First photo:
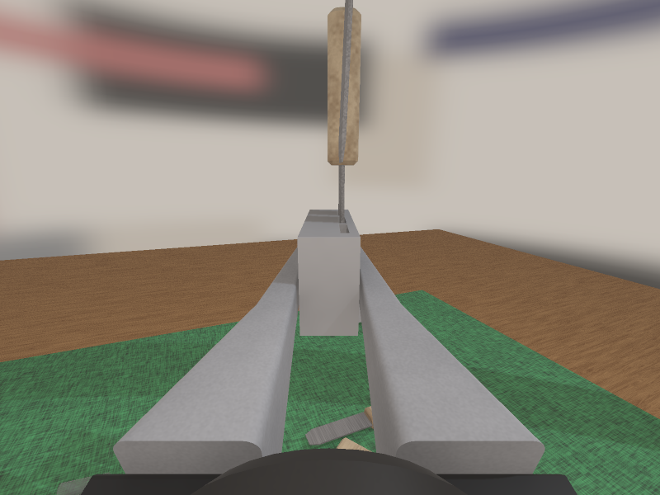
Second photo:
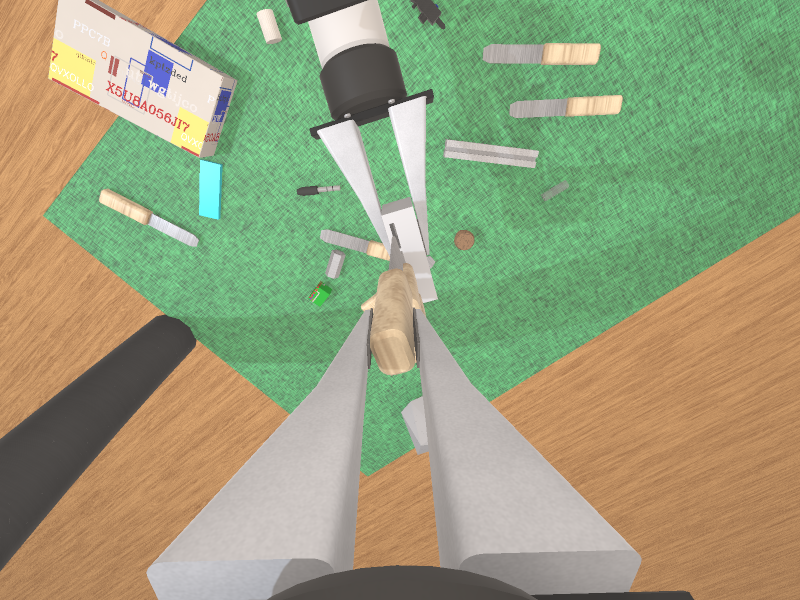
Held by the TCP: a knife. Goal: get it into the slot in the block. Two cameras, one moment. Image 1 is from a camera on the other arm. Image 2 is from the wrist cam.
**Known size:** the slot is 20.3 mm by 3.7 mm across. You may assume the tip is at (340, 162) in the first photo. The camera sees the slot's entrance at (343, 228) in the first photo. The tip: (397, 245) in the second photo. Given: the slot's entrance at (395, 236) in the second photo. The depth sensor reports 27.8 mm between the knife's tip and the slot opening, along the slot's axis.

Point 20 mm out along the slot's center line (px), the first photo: (344, 181)
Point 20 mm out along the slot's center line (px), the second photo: (395, 243)
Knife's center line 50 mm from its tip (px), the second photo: (396, 273)
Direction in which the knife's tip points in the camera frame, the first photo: [-0.04, 0.97, 0.23]
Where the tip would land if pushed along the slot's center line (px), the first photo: (340, 228)
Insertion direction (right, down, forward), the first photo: [0.00, 0.97, 0.25]
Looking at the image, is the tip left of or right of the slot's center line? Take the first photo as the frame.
Left
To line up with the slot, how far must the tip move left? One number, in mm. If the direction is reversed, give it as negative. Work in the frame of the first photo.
-1.5
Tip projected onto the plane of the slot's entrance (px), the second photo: (397, 234)
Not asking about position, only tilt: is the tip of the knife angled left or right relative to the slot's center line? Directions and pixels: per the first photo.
Left
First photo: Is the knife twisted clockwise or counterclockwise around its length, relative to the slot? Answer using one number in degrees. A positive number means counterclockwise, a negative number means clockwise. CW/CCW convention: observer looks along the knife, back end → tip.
2
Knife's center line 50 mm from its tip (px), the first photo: (347, 23)
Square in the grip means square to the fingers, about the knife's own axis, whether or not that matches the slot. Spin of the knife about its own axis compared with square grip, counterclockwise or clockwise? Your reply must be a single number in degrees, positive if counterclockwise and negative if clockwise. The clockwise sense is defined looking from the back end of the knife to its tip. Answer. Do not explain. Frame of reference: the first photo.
18
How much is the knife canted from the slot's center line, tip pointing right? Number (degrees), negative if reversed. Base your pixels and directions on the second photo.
2
